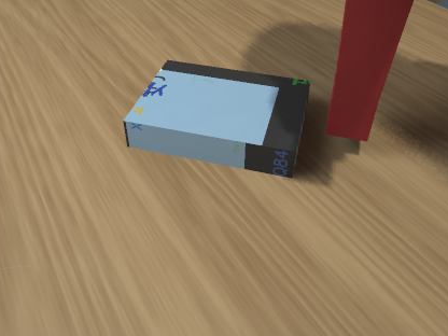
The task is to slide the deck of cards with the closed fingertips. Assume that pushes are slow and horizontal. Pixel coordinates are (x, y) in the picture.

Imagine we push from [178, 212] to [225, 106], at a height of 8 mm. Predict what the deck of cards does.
It slides along with almost no turn.
